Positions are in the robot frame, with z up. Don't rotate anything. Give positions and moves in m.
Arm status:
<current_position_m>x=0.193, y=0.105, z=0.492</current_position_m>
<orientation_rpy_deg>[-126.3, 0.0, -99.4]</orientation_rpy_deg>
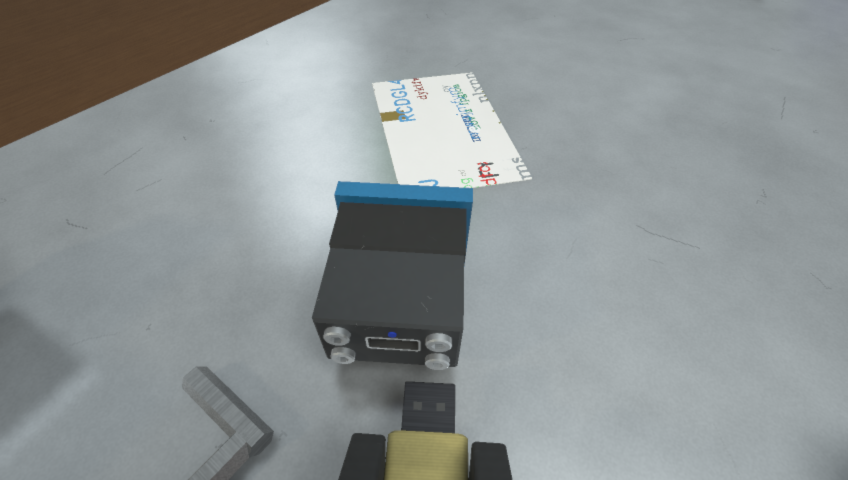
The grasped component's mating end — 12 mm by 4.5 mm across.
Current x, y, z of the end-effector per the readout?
x=0.193, y=0.105, z=0.492
